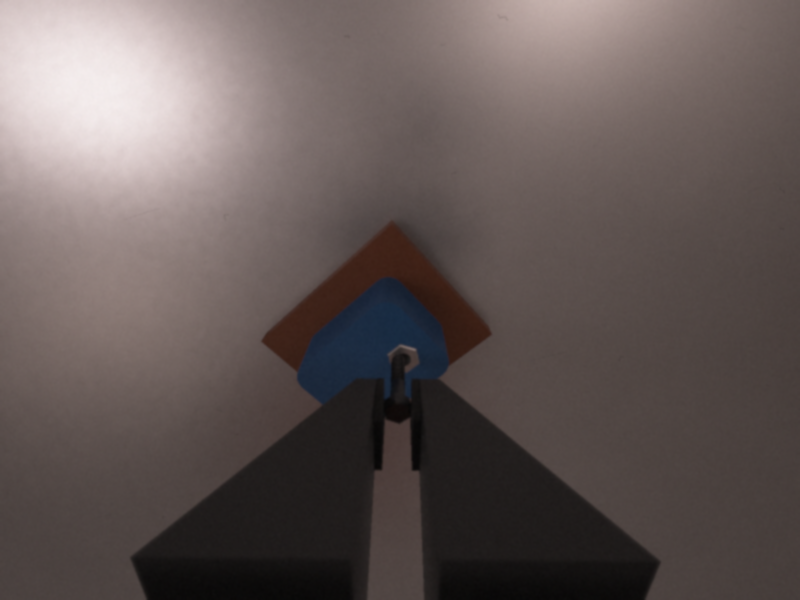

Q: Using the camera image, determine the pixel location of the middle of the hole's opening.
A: [403, 359]
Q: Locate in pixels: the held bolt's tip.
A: [398, 360]
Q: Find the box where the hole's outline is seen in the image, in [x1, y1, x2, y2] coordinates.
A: [396, 353, 411, 366]
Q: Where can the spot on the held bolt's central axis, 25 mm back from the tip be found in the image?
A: [397, 404]
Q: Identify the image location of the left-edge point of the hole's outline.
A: [396, 359]
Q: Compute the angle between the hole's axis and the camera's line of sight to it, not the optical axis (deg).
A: 32 deg
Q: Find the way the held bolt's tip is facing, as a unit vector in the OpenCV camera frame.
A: [0.00, -0.40, 0.92]
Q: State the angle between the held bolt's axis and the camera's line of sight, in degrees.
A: 32 deg
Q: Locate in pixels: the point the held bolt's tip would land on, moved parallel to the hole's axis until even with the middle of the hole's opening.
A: [398, 357]
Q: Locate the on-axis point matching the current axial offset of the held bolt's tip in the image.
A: [403, 363]
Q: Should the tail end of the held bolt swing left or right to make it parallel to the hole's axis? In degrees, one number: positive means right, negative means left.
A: 0
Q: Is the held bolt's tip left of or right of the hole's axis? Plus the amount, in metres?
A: Left, 0.0020 m
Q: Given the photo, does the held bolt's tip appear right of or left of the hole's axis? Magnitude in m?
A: Left, 0.0020 m
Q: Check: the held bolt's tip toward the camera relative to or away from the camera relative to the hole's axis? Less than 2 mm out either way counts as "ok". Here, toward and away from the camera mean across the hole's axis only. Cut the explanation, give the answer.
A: ok
